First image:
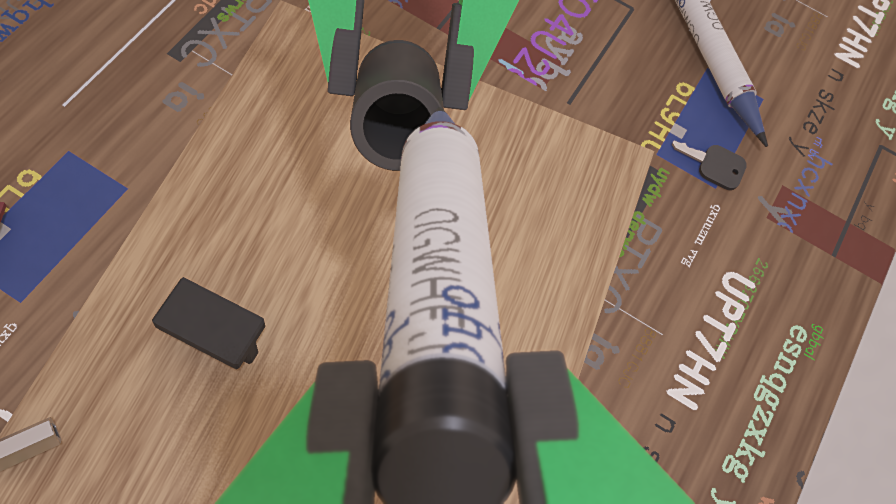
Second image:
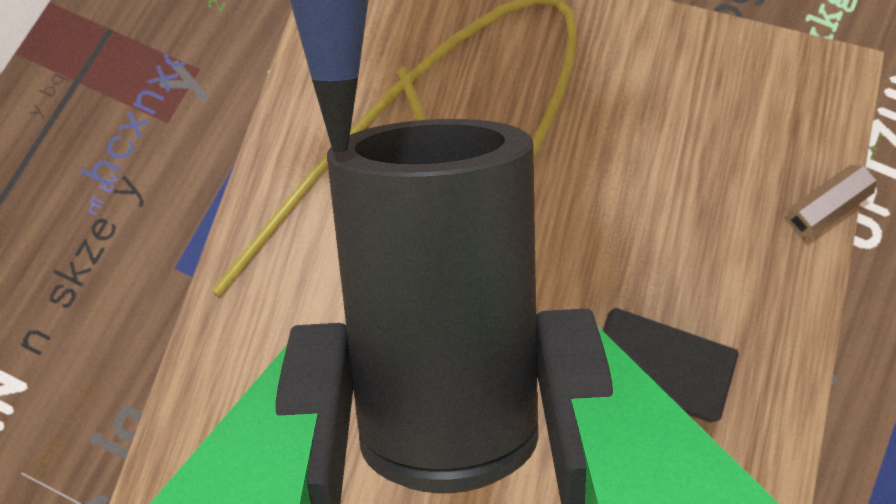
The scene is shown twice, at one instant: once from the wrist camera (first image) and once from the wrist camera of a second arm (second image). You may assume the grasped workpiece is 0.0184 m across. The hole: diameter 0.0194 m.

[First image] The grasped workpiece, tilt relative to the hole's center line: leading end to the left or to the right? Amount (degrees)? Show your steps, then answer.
Leading end at (439, 110)
50 mm back along its center line: (440, 182)
If it were straight, that would be at (448, 181)
The difference has a component of 8.0 px to the left
At about 4.5 px/mm, that's 8.0 / 4.5 = 1.8 mm
Its rear end leans asin(1.8 / 50) = 2° that way, so its leading end points to the right
So: Right, 2°
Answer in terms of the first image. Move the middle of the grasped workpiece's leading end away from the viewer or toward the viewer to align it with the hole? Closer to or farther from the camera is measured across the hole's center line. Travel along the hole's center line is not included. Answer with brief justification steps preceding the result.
The first image: leading end at (439, 110), hole at (398, 127)
The second image: leading end at (340, 150), hole at (429, 142)
Let g be the gap along the axis, d the offset away from the first image's camera, and s the offset to the right in the first image
s ≈ 11.8 mm
In the first image it looks -4.8 mm out along the axis: 0.33 g + 0.94 d - 0.07 s = -4.8
In the second image it looks -0.2 mm out along the axis: 0.97 g + 0.25 d - 0.04 s = -0.2
Solving: g = 1.5 mm, d = -4.8 mm
So: Away
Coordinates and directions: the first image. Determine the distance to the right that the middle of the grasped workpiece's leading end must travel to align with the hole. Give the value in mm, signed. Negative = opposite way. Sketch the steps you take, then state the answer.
Leading end at (439, 110), hole at (398, 127)
Gap along the axis ≈ 1.5 mm
Pushed straight in, it lands at (439, 108)
Its miss has a component of 42.6 px to the right
Scale that way ≈ 3.61 px/mm
Offset = 42.6 / 3.61 = 11.8 mm
So: -11.8
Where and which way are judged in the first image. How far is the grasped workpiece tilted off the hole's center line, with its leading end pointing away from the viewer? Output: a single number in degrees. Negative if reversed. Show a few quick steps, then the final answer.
Leading end at (439, 110)
50 mm back along its center line: (440, 182)
If it were straight, that would be at (448, 181)
The difference has a component of 0.6 px away from the viewer
At about 4.16 px/mm, that's 0.6 / 4.16 = 0.1 mm
Its rear end leans asin(0.1 / 50) = 0° that way
So: 0
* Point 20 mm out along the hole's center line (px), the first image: (397, 153)
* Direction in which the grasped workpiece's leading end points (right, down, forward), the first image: [-0.01, -0.47, 0.88]
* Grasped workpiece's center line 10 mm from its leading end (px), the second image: (334, 66)
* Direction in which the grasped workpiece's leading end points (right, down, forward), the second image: [0.02, 0.93, 0.37]
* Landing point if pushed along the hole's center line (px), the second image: (341, 162)
